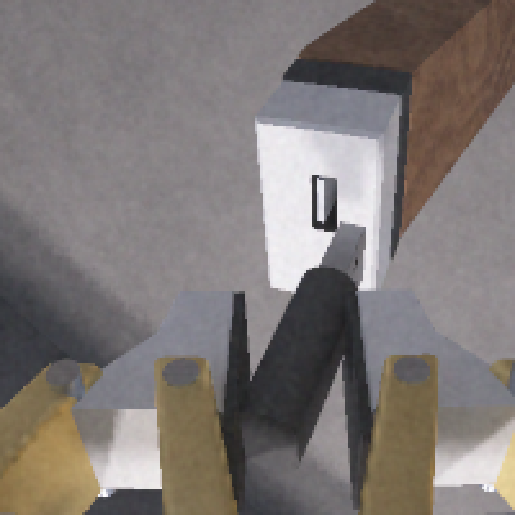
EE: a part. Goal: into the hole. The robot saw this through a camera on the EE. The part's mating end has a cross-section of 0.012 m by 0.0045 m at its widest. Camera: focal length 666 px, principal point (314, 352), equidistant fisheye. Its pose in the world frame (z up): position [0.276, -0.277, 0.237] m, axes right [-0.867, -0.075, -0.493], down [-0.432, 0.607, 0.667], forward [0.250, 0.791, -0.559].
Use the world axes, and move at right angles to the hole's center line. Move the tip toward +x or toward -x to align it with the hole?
+x
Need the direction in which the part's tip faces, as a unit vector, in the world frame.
[0.19, 0.00, -0.98]
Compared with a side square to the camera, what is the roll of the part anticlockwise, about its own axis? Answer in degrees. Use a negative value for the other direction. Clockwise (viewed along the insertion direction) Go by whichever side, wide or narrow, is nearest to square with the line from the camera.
+16
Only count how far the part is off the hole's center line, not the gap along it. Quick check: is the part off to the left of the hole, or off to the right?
It's off to the right.
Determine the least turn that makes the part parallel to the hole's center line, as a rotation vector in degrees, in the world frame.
[1, -2, 0]
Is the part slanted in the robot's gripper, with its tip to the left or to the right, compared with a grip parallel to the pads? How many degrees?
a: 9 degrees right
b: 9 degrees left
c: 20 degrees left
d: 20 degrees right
d
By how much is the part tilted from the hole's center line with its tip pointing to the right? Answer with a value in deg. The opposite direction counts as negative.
+1
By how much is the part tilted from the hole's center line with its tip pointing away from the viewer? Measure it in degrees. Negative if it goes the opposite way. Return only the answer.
-2
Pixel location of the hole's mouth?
(324, 204)
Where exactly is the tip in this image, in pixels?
(352, 250)
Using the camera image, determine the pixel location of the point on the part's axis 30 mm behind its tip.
(292, 386)
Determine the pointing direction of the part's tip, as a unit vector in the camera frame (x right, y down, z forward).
[0.32, -0.74, 0.60]
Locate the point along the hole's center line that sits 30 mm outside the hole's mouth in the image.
(268, 319)
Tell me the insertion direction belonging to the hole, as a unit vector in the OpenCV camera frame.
[0.29, -0.73, 0.62]
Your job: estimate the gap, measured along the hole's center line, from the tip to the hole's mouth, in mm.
10.1 mm
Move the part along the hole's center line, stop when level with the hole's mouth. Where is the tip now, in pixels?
(366, 215)
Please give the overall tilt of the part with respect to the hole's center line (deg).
2 degrees
